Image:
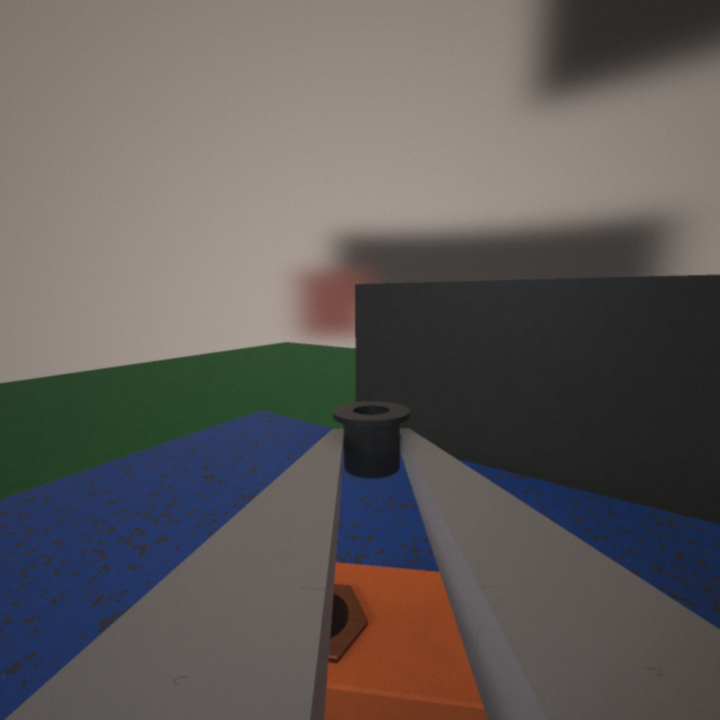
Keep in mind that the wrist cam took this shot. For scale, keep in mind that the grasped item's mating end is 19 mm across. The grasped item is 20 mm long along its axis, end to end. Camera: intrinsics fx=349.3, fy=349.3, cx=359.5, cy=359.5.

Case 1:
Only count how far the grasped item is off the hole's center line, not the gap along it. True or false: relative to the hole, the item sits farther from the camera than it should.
True
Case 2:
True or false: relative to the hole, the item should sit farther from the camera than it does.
False
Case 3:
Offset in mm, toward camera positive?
-3.3 mm
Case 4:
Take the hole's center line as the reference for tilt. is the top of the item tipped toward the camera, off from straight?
no
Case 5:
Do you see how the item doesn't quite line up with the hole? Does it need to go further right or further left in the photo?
It needs to go further left.
